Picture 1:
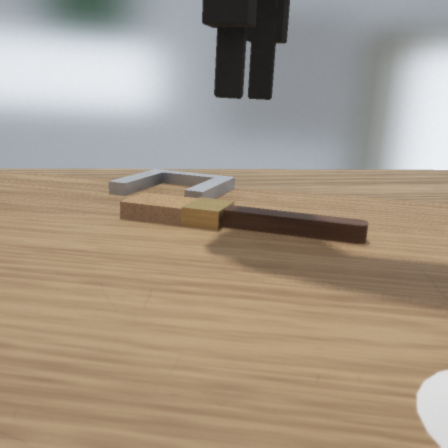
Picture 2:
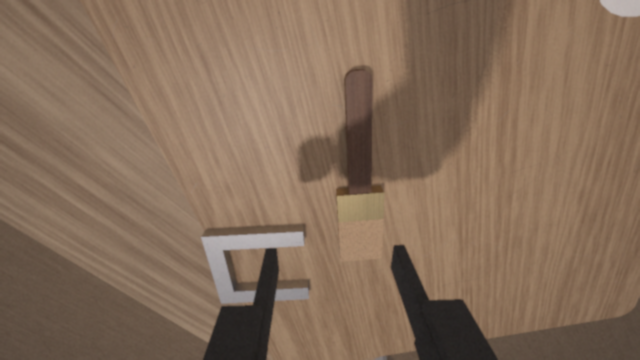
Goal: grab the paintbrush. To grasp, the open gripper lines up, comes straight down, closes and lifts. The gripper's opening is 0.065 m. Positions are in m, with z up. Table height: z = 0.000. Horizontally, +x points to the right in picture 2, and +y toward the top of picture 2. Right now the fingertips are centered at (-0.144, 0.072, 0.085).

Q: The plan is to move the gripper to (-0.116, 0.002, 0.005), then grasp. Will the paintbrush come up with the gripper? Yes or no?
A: Yes

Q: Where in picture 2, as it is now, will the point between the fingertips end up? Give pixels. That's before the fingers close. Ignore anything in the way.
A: (357, 254)
